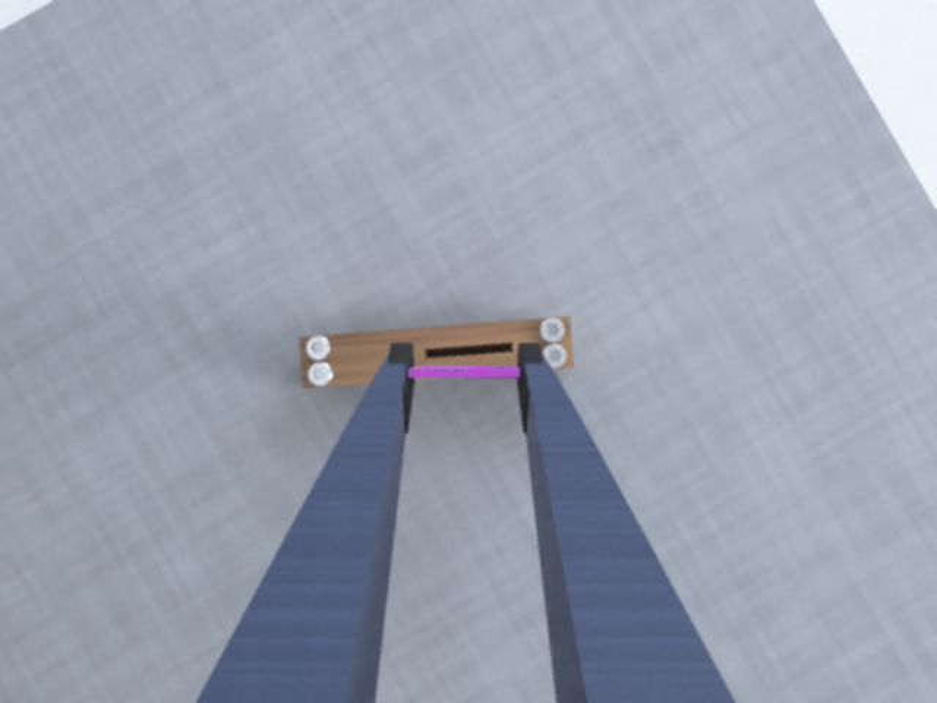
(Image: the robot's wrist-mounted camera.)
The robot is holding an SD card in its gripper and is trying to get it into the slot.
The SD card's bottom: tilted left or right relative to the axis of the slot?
Right

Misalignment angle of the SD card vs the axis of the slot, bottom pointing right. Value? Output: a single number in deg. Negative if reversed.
+2

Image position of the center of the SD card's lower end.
[469, 369]

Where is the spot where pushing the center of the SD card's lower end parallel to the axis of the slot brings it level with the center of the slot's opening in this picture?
[468, 370]

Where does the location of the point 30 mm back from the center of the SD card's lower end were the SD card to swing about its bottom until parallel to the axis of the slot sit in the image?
[469, 368]

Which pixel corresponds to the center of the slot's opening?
[468, 350]

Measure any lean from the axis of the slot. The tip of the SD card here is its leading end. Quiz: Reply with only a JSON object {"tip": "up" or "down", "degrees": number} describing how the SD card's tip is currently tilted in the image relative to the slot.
{"tip": "up", "degrees": 2}

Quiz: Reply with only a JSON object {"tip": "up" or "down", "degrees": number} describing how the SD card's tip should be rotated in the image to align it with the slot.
{"tip": "down", "degrees": 2}

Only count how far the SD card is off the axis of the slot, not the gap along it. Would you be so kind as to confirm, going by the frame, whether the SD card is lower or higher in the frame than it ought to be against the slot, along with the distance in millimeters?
Lower, 6 mm

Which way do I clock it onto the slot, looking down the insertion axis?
Counterclockwise

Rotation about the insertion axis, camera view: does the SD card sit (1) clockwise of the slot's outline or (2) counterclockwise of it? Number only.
1

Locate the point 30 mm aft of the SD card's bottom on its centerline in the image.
[464, 373]
